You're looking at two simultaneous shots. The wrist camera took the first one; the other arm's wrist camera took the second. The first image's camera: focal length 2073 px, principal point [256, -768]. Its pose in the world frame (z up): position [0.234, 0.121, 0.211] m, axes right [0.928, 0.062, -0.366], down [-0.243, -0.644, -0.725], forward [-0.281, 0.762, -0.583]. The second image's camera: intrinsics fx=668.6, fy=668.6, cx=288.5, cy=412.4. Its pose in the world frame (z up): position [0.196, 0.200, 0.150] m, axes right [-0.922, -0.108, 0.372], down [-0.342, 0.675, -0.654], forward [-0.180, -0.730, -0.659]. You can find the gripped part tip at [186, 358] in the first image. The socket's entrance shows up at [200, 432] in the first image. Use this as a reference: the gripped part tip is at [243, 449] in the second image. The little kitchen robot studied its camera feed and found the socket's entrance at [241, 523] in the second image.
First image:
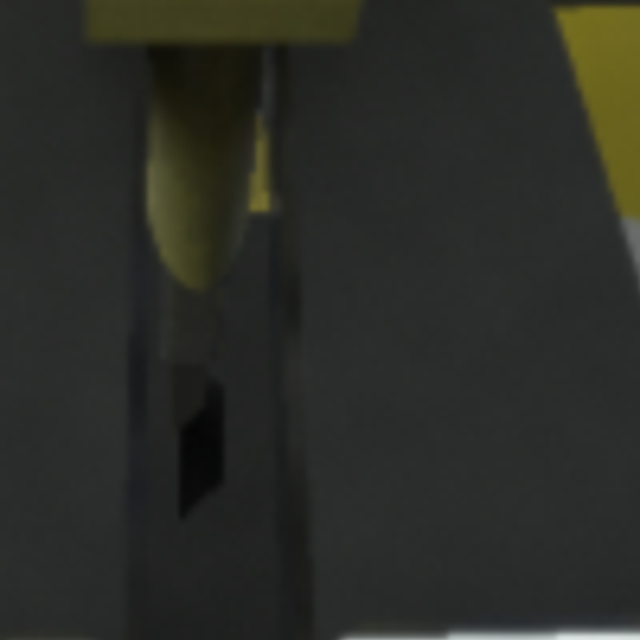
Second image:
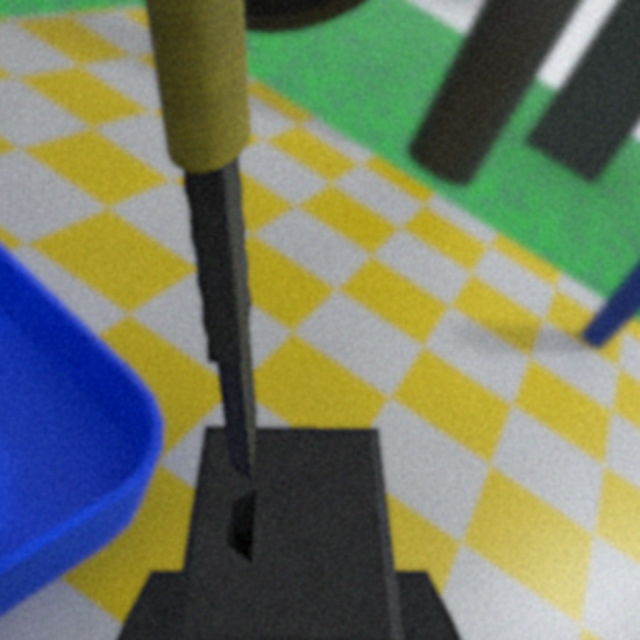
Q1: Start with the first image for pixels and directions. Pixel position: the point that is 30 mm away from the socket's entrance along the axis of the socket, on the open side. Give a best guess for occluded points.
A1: [194, 160]
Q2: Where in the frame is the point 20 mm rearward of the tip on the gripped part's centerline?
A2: [196, 189]
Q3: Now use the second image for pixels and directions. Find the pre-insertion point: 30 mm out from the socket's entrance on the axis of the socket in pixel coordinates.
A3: [216, 203]
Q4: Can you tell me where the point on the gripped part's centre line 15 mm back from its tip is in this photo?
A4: [225, 280]
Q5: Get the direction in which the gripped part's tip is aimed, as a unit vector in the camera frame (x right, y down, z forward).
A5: [0.03, 0.77, 0.64]
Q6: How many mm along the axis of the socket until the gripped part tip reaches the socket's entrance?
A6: 9.4 mm
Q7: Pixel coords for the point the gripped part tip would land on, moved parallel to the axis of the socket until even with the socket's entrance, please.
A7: [248, 523]
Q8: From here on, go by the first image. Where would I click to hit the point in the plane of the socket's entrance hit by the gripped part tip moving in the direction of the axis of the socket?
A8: [188, 432]
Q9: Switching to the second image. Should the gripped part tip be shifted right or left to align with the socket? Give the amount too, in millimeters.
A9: 0.6 mm left
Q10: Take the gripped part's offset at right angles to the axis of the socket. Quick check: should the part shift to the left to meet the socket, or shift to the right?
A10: It should shift to the left.
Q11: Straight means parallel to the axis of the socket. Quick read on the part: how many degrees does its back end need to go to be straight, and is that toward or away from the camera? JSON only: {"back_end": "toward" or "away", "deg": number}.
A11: {"back_end": "toward", "deg": 3}
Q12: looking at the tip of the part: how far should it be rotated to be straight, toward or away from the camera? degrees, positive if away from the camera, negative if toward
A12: +3°
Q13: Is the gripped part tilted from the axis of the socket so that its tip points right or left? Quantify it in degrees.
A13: 2° right
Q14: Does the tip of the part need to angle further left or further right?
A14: Further left
